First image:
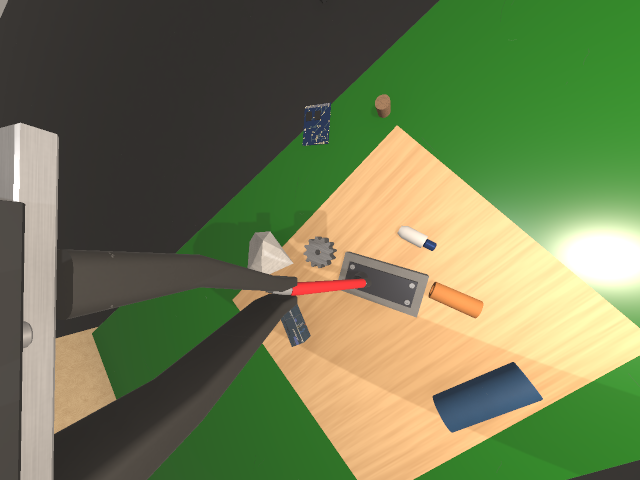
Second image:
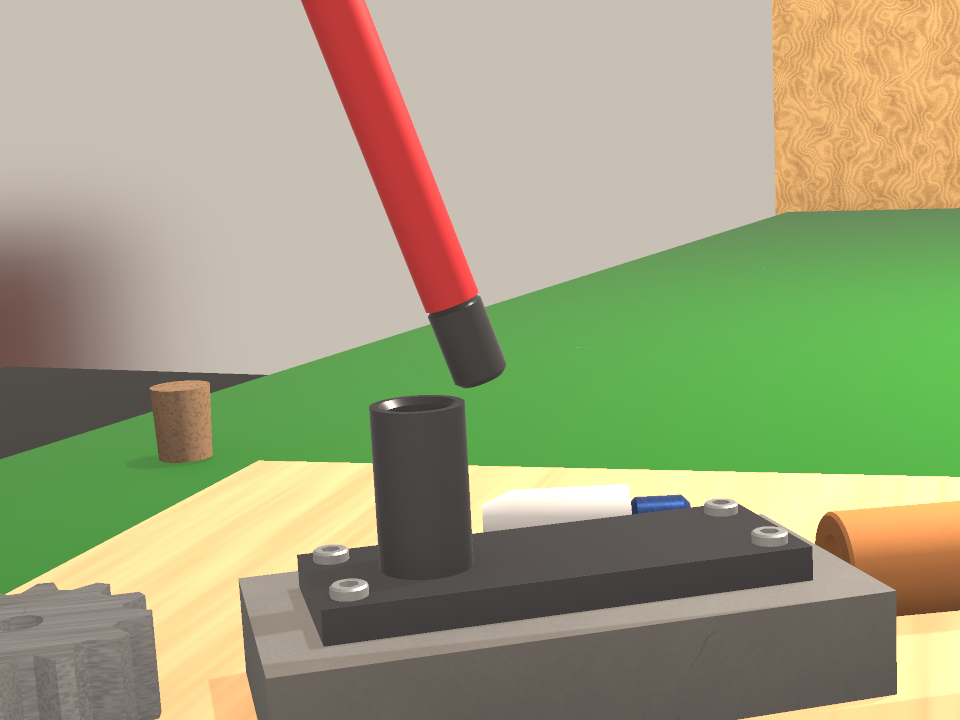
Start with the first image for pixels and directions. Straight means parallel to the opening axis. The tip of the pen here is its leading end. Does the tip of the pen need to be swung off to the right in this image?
No.
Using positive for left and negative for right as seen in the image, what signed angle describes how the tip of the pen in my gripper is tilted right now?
-18°
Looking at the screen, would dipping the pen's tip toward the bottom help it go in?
No
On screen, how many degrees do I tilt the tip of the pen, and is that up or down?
6°, up
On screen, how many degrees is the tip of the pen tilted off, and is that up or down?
6°, down
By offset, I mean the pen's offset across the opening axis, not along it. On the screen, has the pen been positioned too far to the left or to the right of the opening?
It has been positioned too far to the right.
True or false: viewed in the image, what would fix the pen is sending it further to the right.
False
